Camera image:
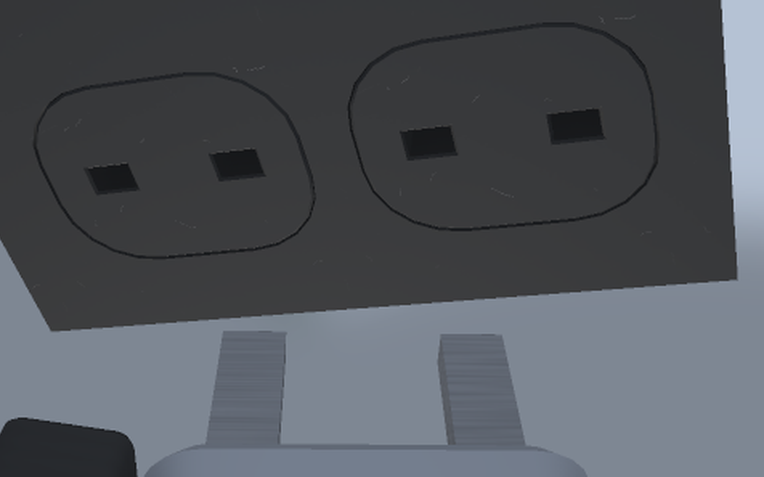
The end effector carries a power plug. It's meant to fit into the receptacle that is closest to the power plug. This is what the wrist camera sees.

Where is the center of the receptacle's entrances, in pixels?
(501, 134)

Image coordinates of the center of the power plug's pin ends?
(362, 343)

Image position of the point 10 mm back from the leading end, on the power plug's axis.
(365, 428)

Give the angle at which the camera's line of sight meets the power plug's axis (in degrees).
47.2

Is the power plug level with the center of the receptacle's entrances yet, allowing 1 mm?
no

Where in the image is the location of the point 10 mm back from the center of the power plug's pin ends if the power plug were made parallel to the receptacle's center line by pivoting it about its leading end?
(348, 431)

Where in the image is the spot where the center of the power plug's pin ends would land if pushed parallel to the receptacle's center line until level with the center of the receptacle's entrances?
(402, 95)

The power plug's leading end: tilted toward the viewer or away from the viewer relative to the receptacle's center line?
away

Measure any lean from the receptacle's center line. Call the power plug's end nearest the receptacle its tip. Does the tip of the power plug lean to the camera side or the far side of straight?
It leans to the far side, by 2.9°.

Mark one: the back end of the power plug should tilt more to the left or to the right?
left

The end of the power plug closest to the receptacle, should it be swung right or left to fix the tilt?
It should be swung right.

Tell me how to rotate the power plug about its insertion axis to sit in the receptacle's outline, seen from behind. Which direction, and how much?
Counterclockwise, 16.5 degrees

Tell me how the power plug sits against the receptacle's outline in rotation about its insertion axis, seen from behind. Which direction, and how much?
Clockwise, 16.5 degrees

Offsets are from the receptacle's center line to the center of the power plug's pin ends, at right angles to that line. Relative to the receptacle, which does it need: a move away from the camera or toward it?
away

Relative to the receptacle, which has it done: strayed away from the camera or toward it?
toward
